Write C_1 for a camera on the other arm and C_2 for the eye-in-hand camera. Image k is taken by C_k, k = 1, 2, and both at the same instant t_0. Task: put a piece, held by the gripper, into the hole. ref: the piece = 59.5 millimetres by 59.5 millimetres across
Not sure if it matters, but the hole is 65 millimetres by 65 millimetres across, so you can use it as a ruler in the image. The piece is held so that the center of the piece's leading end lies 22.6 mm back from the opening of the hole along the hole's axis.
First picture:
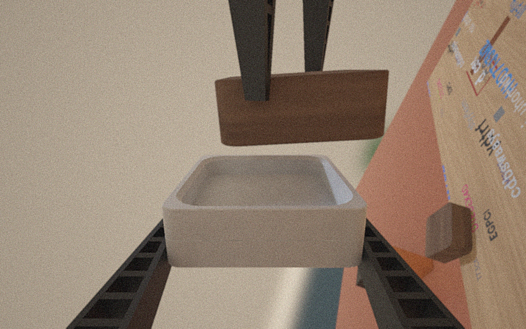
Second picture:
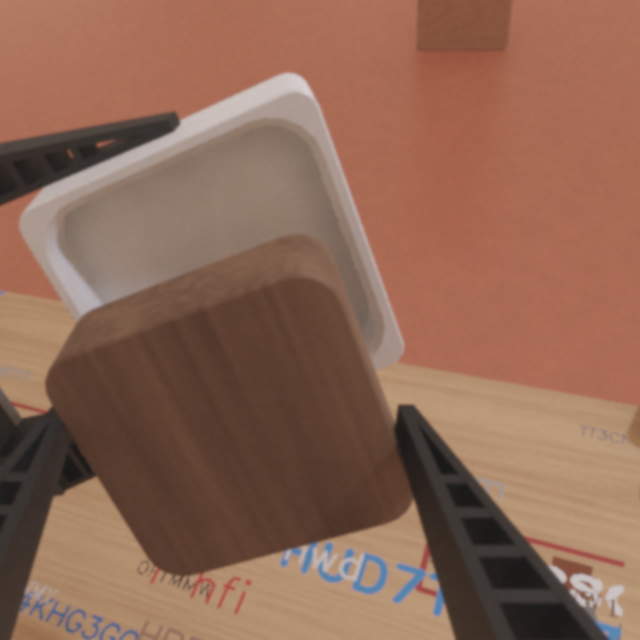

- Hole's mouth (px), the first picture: (264, 174)
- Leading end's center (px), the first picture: (295, 126)
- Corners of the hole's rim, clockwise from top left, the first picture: (208, 156), (320, 156), (355, 203), (174, 203)
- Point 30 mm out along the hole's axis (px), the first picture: (264, 109)
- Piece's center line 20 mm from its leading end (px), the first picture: (294, 79)
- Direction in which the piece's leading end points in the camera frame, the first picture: [0.06, 0.95, 0.32]
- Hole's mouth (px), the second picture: (220, 292)
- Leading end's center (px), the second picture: (239, 387)
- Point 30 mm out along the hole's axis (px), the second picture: (217, 354)
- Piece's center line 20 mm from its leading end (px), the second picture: (234, 439)
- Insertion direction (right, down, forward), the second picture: [0.01, -0.50, 0.87]
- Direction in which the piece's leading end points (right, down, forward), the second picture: [0.06, -0.46, 0.88]
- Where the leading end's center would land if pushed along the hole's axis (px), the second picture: (238, 338)
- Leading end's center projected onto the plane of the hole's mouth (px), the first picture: (293, 175)
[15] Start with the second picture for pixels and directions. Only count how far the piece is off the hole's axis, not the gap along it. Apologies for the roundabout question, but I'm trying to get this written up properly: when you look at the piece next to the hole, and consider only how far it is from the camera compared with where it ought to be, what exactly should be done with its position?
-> Move it closer to the camera
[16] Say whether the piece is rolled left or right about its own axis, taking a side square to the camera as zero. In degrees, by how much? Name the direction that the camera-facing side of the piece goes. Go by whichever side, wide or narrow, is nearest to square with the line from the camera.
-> Left, 27°
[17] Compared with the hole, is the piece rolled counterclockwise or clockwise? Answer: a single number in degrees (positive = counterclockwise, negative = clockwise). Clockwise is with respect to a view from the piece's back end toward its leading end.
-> -1
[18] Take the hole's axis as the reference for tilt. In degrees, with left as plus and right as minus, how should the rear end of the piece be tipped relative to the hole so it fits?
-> -3°
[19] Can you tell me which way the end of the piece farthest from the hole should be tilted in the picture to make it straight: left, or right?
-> Right
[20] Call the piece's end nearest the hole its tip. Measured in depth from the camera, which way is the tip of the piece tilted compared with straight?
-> Away from the camera
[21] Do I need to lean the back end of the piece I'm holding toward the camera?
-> No.
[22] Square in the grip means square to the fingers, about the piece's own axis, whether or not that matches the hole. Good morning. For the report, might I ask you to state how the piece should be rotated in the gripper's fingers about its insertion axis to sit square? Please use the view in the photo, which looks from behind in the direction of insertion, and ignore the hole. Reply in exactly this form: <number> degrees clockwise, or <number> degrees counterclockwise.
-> 23 degrees clockwise
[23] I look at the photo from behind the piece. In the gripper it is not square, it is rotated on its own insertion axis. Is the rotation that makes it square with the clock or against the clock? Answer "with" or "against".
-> with
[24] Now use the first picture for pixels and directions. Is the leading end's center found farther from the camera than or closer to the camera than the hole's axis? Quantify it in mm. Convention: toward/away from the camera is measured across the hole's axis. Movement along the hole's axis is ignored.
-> Closer, 0.3 mm
